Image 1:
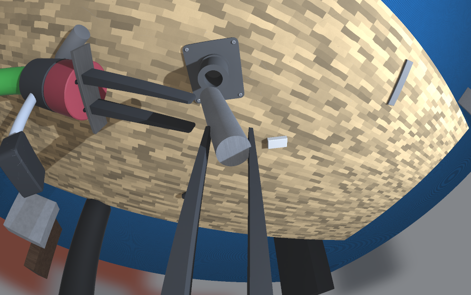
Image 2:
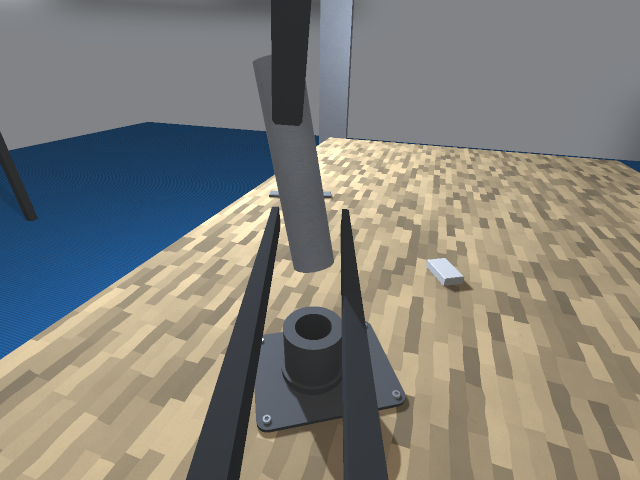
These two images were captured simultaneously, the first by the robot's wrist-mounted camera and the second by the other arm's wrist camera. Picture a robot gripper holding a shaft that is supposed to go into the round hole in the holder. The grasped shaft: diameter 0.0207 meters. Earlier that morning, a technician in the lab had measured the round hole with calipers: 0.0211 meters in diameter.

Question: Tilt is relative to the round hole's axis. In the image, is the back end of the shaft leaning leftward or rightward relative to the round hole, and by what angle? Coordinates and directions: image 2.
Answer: Leftward, 10°
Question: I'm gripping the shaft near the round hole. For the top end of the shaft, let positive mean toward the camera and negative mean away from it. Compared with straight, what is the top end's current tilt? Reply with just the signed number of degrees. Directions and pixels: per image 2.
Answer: -10
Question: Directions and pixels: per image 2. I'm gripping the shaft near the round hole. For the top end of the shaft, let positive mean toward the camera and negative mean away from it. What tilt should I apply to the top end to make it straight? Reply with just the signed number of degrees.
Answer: 10
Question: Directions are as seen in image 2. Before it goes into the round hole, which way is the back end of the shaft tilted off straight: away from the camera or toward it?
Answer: The back end is tilted 10° away from the camera.
